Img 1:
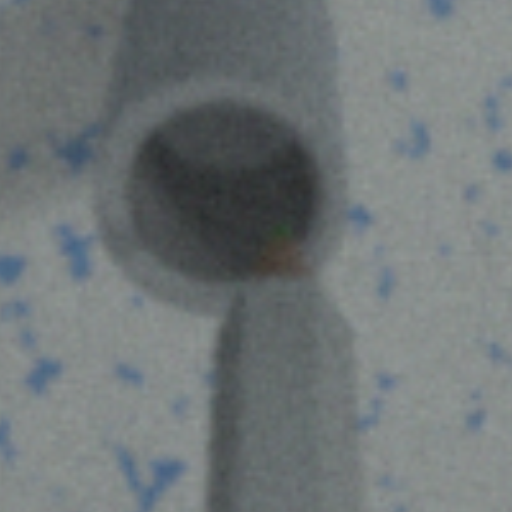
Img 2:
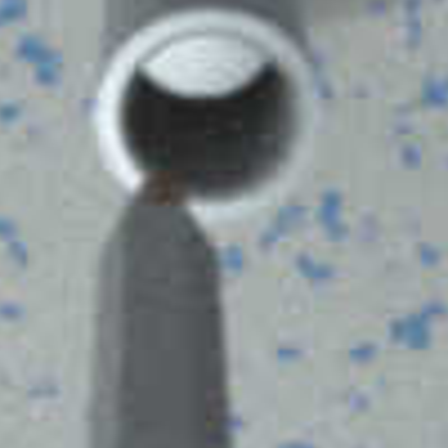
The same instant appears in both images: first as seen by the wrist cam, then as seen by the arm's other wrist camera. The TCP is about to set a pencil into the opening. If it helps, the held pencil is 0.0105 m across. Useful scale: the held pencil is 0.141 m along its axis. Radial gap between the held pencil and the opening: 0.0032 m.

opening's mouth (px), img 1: x=220, y=199
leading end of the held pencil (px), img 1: x=281, y=230
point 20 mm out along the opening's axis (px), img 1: x=216, y=277
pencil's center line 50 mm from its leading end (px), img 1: x=284, y=480
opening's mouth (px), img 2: x=210, y=117
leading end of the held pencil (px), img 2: x=157, y=164
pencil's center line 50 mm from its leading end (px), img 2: x=159, y=384
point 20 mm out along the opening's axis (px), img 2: x=215, y=185
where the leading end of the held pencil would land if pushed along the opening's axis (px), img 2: x=156, y=127
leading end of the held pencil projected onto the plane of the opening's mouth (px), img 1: x=281, y=188
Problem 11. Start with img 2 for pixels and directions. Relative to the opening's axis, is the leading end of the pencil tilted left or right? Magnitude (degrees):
0.0°
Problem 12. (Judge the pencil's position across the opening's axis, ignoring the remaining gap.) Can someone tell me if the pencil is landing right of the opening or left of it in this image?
It's landing left of it.
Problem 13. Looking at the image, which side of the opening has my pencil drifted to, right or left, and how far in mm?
Left, 5.4 mm
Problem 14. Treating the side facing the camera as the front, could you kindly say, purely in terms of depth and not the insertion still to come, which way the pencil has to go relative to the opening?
Toward the front
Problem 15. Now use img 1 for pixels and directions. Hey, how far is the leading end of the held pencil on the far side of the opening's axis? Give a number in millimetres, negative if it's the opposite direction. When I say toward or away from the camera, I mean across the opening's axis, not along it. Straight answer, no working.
-1.2
